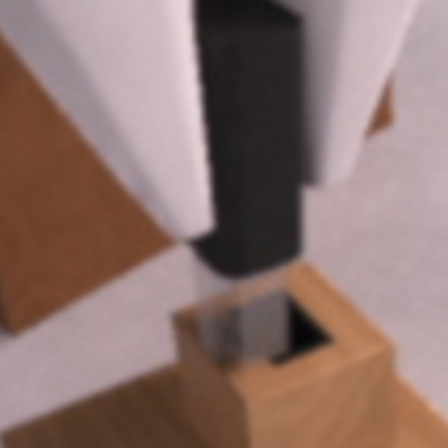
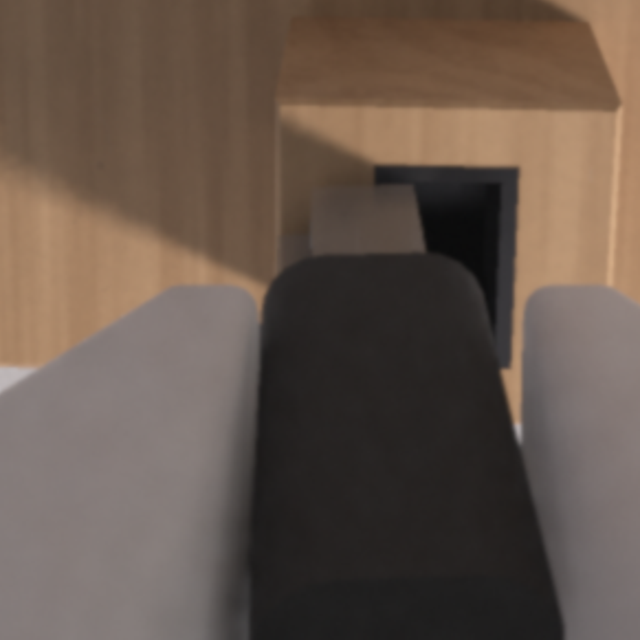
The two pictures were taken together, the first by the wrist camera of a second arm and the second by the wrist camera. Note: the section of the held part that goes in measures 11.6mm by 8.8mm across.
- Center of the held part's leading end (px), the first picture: [243, 337]
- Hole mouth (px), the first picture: [279, 326]
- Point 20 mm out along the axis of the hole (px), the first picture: [269, 201]
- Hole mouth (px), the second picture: [443, 268]
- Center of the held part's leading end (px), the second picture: [362, 267]
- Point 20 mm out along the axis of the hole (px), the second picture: [454, 420]
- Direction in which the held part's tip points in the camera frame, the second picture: [-0.06, -0.26, 0.96]
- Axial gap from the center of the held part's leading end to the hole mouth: 0.3 mm
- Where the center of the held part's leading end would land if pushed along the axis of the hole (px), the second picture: [362, 264]
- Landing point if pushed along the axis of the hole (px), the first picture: [244, 339]
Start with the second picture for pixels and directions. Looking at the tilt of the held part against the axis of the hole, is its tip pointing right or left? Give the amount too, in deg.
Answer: Left, 3°
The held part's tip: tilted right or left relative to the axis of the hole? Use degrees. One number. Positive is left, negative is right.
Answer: 3
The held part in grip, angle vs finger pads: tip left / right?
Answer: Left
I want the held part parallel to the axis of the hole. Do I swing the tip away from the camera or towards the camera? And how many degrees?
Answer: 0°
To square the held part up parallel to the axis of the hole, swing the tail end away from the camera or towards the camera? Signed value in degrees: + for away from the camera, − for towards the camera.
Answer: 0
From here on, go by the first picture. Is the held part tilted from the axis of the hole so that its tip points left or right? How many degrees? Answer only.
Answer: Left, 3°
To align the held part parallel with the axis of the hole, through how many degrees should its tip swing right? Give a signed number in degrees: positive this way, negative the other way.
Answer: 3
